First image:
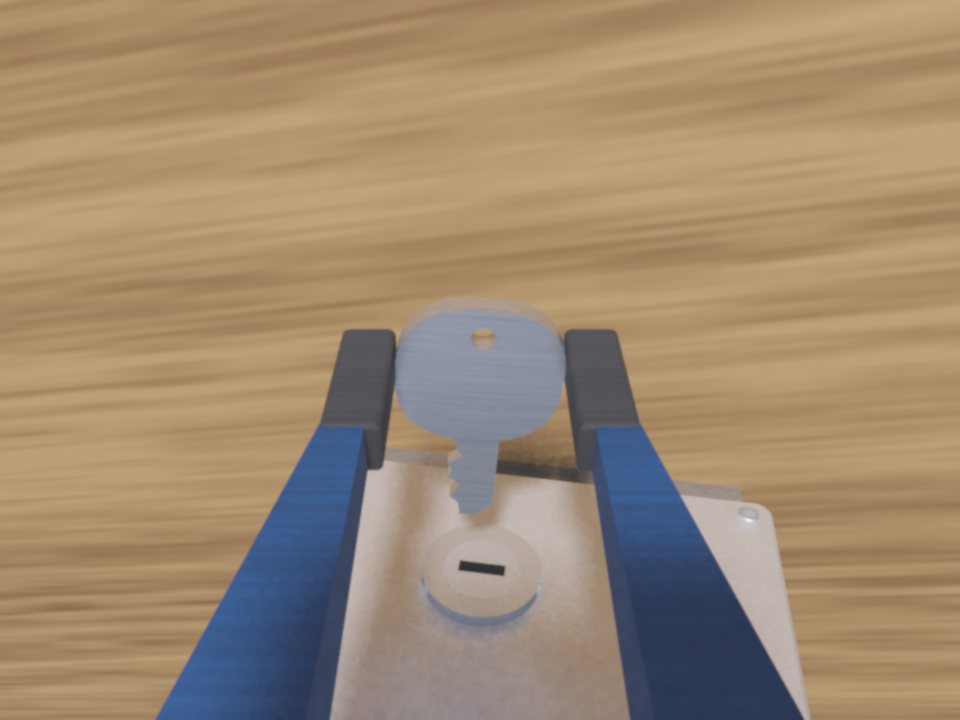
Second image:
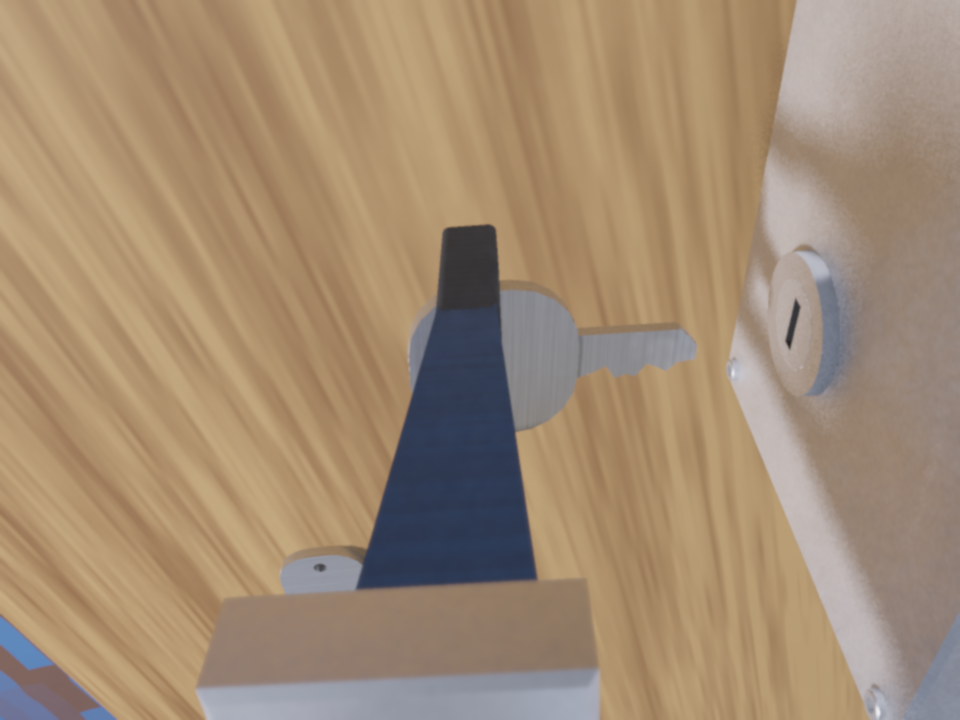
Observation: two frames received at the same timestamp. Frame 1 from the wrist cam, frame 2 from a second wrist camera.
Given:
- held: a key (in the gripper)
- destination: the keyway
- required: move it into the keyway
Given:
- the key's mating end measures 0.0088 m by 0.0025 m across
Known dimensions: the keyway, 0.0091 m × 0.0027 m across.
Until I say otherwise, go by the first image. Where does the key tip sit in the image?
(466, 509)

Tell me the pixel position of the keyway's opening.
(481, 568)

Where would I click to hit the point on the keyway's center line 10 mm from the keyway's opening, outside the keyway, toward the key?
(483, 532)

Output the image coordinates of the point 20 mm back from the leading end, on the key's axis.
(474, 430)

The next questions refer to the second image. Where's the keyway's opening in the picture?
(792, 324)

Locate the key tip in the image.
(693, 347)

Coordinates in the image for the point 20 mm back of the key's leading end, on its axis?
(573, 355)

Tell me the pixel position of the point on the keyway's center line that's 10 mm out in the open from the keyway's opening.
(731, 328)

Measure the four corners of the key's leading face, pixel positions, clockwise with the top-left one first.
(692, 337), (697, 344), (695, 358), (690, 350)

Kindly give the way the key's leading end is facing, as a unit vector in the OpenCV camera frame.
[0.99, -0.06, 0.09]

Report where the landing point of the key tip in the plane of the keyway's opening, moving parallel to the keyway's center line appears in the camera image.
(789, 341)

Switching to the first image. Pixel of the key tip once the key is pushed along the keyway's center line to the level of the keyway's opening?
(464, 567)

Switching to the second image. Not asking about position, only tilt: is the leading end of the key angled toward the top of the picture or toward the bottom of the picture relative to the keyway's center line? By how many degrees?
0°

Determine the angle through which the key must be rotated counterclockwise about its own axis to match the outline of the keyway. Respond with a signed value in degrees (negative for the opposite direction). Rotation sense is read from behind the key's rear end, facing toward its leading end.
-7

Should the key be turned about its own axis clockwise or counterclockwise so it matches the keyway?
Clockwise

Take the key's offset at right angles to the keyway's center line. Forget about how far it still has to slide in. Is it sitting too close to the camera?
No

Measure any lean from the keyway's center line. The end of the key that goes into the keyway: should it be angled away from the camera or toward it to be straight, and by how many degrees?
Toward the camera, 4°

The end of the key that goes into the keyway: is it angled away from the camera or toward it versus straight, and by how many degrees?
Away from the camera, 4°

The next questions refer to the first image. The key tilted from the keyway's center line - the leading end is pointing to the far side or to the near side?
Far side

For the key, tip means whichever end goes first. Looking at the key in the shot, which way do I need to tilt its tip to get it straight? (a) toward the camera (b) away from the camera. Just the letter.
a

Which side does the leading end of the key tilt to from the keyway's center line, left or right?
Left

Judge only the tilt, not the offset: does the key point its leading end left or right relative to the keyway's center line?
Left
